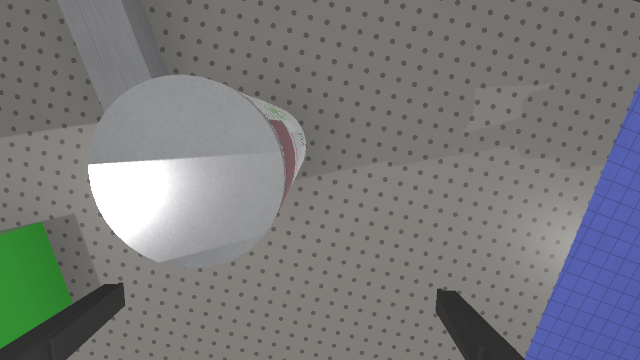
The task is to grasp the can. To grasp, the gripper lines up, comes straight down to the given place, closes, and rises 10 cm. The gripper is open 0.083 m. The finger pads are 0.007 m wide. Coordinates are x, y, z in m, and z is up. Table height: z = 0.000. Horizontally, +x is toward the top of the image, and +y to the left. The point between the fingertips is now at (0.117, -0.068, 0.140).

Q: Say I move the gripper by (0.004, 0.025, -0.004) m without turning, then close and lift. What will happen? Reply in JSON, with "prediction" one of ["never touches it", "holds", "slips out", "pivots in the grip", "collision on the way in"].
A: {"prediction": "never touches it"}

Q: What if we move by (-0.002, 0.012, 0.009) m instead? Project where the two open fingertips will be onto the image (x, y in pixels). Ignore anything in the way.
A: (51, 319) and (397, 326)

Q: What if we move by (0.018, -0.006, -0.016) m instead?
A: (169, 211) and (439, 216)

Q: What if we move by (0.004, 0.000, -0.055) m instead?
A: (199, 219) and (392, 223)

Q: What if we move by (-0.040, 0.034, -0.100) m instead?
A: (173, 271) and (315, 274)

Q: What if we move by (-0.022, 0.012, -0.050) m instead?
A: (170, 282) and (365, 285)

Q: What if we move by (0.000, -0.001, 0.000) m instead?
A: (126, 293) and (437, 299)
